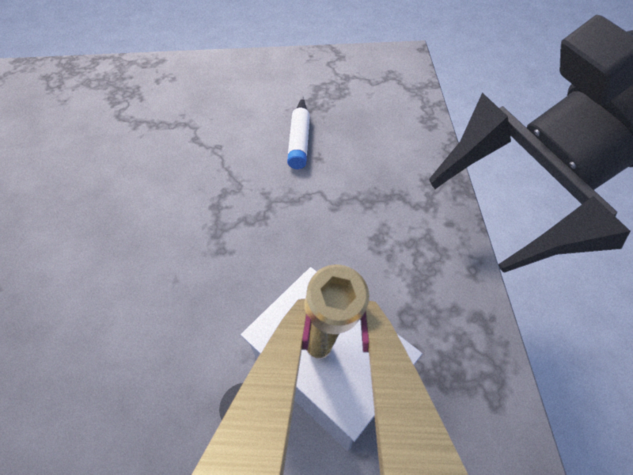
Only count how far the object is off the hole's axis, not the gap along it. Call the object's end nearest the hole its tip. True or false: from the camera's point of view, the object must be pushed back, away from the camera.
True

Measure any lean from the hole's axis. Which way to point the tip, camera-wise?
Toward the camera.

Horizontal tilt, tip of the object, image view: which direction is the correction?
Right

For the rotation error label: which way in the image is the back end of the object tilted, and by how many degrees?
Right, 5°
